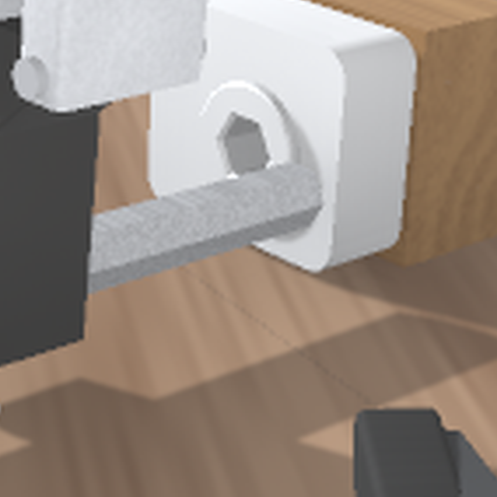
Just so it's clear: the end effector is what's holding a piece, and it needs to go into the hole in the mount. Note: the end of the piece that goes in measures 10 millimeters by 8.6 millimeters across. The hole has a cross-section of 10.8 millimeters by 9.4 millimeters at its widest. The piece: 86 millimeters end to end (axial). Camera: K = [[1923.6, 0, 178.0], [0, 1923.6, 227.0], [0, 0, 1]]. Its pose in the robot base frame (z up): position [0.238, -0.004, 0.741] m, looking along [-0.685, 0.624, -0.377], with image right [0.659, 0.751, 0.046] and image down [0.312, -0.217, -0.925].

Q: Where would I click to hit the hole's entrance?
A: (243, 150)
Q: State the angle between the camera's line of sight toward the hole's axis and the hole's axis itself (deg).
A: 49°
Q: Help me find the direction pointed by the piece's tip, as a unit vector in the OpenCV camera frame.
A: [0.75, -0.22, 0.62]
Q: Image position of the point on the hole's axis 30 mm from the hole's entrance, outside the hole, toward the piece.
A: (90, 190)
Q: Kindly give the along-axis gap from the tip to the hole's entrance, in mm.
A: 1.8 mm
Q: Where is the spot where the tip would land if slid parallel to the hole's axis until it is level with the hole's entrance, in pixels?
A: (311, 190)
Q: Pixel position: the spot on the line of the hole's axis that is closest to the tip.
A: (234, 152)
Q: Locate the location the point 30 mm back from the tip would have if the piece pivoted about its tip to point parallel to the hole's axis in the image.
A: (148, 237)
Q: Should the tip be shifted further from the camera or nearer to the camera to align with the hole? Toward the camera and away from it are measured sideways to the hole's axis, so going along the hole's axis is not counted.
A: Further
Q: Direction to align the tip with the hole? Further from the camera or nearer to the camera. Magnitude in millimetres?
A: Further, 12.5 mm
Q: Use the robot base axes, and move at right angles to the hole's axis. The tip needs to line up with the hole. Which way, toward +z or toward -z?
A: +z
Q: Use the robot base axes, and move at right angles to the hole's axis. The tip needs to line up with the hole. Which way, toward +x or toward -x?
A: -x
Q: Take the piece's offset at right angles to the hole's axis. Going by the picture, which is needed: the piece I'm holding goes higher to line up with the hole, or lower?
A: higher
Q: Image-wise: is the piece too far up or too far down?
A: Too far down
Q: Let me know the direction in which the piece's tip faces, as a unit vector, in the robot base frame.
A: [0.00, 1.00, 0.00]
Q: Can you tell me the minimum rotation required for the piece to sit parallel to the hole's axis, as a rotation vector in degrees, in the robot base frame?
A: [0, 0, 0]
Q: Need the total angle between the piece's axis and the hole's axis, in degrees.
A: 0°
